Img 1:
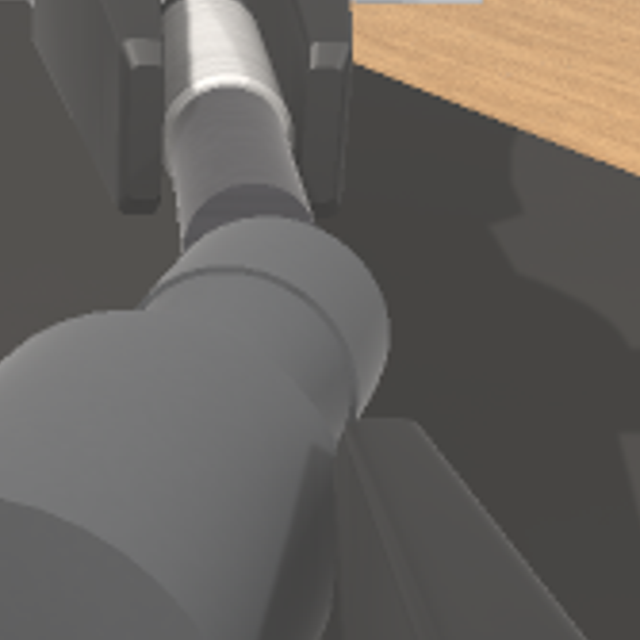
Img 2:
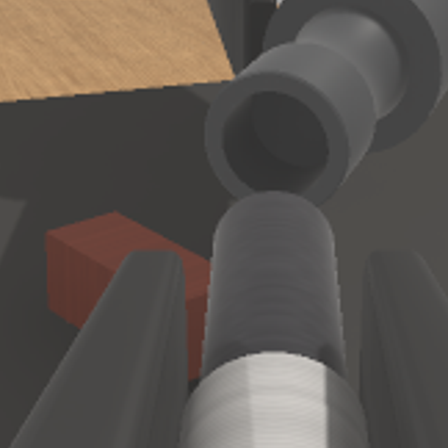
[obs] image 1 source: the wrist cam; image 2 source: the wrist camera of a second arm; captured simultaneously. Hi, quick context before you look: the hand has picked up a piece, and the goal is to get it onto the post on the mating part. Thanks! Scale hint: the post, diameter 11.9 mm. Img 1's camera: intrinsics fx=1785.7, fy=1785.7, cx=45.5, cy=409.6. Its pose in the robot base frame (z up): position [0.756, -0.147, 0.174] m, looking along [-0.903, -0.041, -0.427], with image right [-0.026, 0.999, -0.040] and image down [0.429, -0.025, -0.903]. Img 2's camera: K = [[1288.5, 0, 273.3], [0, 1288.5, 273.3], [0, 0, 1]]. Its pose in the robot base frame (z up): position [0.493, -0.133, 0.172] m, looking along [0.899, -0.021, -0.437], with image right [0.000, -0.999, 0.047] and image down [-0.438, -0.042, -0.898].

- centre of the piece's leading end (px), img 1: (274, 326)
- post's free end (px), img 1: (250, 248)
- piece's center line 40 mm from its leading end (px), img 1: (103, 571)
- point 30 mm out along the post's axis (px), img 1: (283, 388)
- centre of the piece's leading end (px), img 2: (274, 145)
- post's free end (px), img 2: (273, 246)
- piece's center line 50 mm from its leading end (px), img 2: (385, 28)
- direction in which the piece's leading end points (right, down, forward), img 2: [-0.33, 0.43, -0.84]
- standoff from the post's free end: 23.0 mm
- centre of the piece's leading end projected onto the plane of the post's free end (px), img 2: (274, 228)
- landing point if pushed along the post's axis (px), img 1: (250, 227)
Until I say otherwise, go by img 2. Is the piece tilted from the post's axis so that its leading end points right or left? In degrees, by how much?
left, 19°
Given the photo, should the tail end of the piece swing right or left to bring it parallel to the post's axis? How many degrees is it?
left, 19°
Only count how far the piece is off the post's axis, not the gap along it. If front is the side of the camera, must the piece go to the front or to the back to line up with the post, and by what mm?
To the back, 1.9 mm.
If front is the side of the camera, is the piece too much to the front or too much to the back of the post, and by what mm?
Too much to the front, 1.9 mm.
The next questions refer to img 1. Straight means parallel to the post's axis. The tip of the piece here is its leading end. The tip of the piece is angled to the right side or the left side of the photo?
It is angled to the right side.
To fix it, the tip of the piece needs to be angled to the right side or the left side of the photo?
It needs to be angled to the left side.
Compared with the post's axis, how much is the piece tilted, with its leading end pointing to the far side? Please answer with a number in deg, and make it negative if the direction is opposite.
6
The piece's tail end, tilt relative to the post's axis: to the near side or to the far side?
near side
